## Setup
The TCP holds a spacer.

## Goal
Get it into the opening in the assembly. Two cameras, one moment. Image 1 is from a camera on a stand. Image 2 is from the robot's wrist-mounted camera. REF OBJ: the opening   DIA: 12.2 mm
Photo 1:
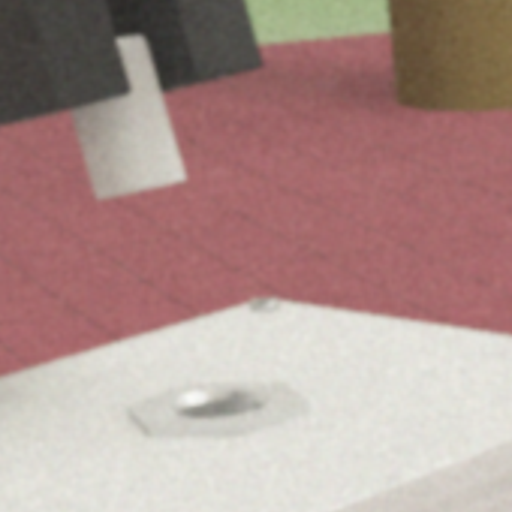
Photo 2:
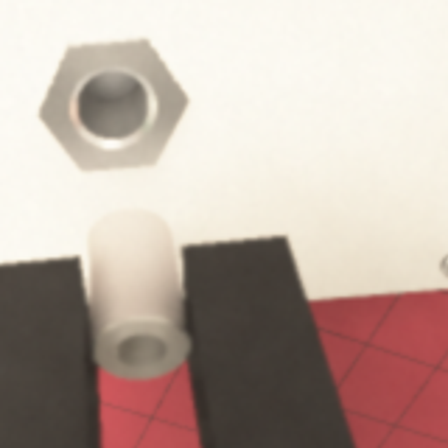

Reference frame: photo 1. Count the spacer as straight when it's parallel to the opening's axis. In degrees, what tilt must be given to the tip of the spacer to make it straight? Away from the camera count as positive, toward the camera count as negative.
+10.6°
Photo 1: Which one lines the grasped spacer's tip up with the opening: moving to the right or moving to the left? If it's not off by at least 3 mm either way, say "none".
right
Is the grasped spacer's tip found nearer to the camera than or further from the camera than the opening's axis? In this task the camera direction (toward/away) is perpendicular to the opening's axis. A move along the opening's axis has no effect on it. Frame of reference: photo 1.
further
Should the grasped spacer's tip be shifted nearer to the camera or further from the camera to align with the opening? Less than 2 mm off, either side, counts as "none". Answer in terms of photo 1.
nearer
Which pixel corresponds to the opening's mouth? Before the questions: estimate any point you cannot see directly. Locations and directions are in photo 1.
[218, 403]
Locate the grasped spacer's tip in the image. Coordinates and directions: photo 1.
[141, 189]
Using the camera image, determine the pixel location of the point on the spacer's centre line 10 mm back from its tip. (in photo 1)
[119, 115]
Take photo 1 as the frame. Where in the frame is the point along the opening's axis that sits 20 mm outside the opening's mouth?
[200, 258]
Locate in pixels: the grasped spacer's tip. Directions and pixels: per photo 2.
[129, 240]
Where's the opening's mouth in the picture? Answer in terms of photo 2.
[113, 108]
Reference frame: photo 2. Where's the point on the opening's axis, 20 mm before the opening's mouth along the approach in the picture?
[118, 156]
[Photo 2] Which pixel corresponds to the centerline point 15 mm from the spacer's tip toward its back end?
[138, 324]
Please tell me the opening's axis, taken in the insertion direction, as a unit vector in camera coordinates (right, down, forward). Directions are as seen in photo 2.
[-0.01, -0.44, 0.90]
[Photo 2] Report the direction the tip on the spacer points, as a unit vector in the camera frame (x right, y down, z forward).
[-0.03, -0.64, 0.76]
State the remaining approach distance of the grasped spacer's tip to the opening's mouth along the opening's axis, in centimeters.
2.85 cm
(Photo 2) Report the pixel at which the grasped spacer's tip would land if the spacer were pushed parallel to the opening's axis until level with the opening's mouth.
[120, 157]
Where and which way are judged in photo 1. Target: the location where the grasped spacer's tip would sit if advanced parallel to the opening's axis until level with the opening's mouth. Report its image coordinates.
[168, 395]
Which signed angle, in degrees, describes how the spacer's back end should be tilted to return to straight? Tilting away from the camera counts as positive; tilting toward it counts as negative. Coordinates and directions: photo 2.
-14.0°
